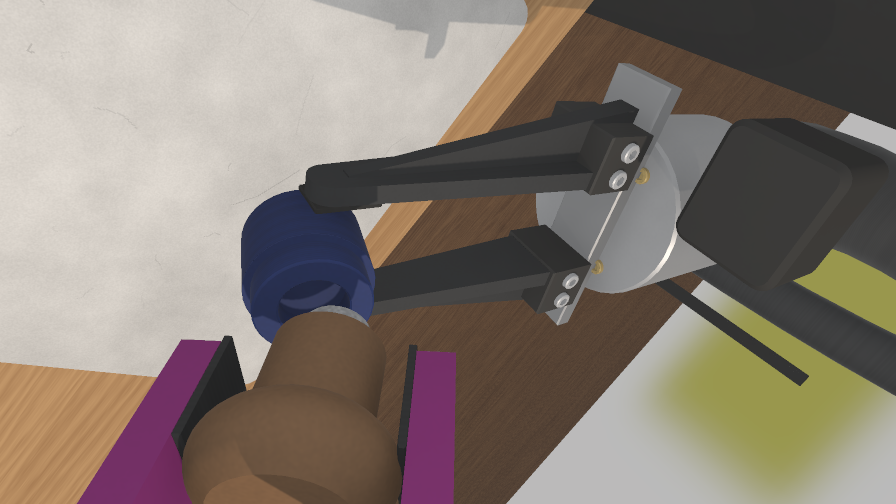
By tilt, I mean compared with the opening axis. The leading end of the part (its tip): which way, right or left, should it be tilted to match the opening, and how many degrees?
Left, 20°
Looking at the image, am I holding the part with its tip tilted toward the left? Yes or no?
No
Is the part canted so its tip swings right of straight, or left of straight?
Right
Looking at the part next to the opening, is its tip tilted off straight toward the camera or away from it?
Its tip is tilted off away from the camera.
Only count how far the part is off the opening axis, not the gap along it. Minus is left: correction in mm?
-3.1 mm
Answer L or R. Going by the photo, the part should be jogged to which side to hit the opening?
L
